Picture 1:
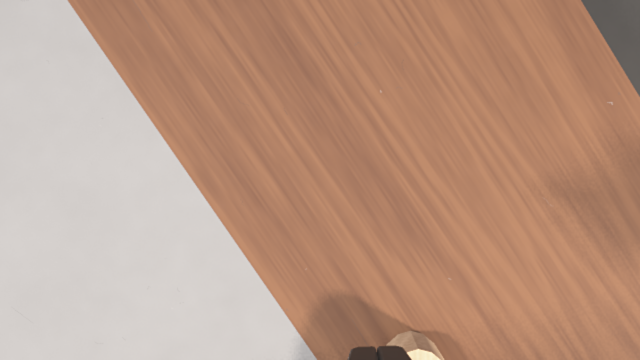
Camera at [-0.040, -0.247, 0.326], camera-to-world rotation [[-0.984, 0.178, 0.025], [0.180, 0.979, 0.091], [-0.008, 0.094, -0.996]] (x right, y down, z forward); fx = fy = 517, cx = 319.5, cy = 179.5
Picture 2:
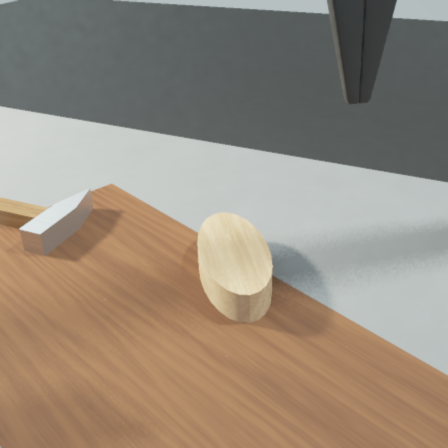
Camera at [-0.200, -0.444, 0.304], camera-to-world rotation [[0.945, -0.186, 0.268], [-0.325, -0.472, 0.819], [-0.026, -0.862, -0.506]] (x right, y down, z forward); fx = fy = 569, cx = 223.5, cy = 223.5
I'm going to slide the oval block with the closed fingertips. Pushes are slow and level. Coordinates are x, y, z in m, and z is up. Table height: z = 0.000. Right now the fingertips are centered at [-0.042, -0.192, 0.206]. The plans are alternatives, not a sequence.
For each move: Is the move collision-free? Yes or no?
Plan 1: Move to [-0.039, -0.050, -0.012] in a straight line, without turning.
No
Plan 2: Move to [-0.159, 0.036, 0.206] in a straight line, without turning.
Yes
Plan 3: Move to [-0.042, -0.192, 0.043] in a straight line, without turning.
Yes
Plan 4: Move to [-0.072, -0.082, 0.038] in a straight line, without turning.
Yes
